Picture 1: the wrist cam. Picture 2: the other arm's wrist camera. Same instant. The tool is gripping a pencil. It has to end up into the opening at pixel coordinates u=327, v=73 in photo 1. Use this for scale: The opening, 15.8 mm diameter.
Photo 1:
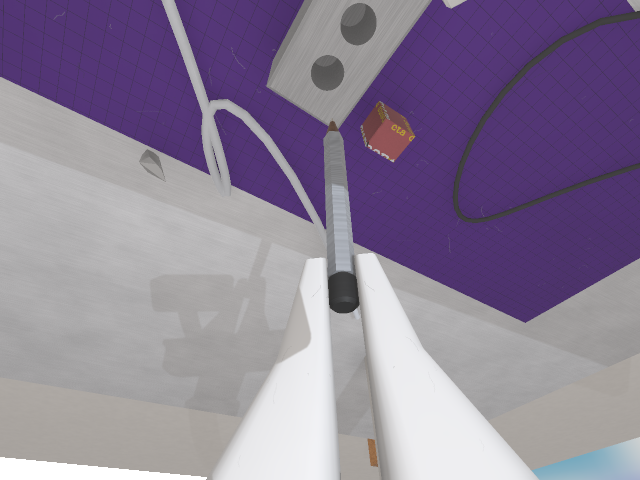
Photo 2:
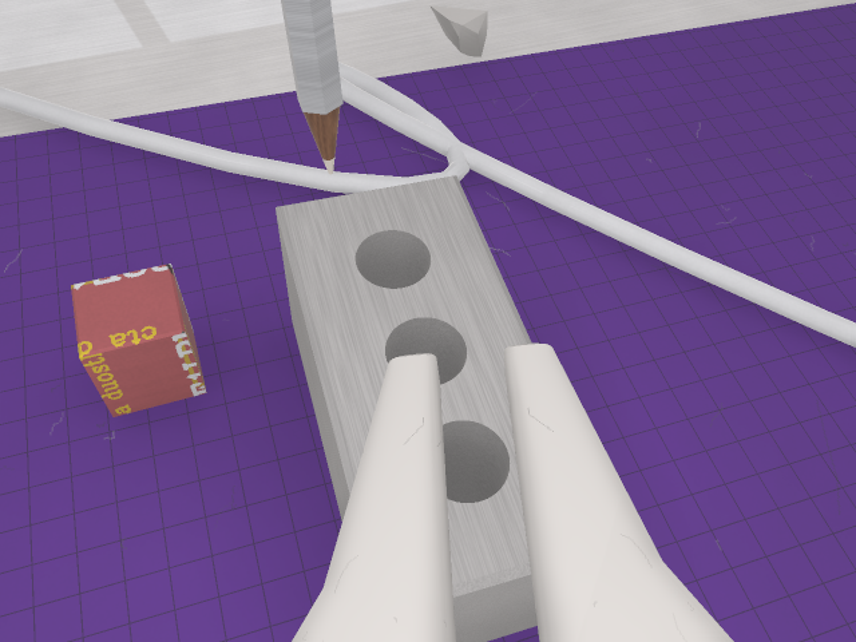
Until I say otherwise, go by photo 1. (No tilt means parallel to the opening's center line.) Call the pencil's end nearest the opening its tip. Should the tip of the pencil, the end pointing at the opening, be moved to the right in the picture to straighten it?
No

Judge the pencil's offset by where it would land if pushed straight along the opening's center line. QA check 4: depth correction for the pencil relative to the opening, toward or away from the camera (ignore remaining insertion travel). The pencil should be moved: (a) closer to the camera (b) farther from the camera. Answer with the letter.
a

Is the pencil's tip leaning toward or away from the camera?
It's leaning toward the camera.

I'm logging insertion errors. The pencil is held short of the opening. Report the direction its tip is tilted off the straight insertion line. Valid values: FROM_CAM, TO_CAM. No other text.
TO_CAM
